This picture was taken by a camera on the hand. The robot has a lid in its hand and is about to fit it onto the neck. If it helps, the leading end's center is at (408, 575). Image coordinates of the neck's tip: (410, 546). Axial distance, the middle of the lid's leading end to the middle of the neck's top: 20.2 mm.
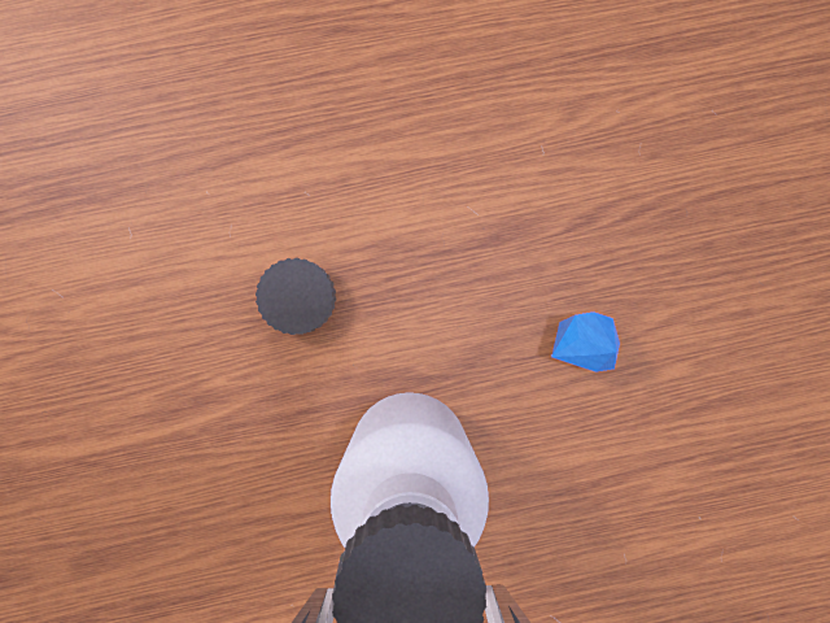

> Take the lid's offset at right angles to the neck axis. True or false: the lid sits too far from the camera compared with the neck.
False
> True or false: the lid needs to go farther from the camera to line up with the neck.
True
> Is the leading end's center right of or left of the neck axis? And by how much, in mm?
left, 0.5 mm
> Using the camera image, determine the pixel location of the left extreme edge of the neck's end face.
(359, 546)
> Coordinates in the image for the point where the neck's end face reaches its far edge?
(410, 596)
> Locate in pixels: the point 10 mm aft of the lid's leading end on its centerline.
(409, 596)
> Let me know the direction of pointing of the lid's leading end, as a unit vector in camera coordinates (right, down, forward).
[-0.04, 0.00, 1.00]
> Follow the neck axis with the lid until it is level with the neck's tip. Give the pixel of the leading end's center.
(408, 541)
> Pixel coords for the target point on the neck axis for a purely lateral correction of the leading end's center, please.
(410, 580)
